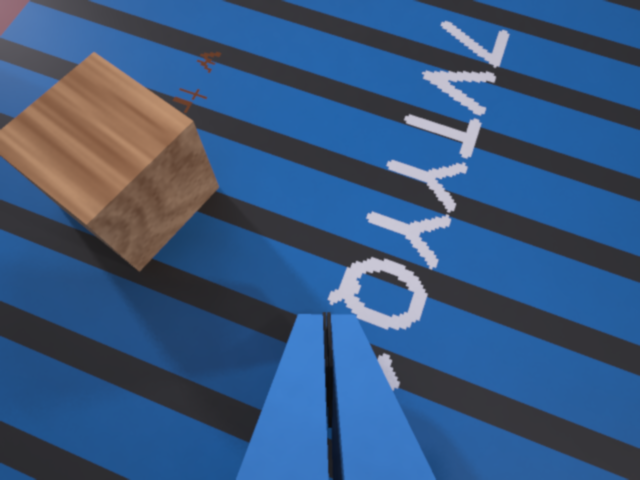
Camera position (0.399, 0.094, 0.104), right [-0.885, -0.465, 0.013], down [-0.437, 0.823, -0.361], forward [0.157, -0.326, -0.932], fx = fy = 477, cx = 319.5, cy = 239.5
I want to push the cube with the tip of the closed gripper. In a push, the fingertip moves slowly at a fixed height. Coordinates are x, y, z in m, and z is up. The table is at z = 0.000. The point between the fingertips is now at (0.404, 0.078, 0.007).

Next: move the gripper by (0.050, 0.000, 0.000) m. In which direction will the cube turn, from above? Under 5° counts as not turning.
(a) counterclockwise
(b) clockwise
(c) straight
b
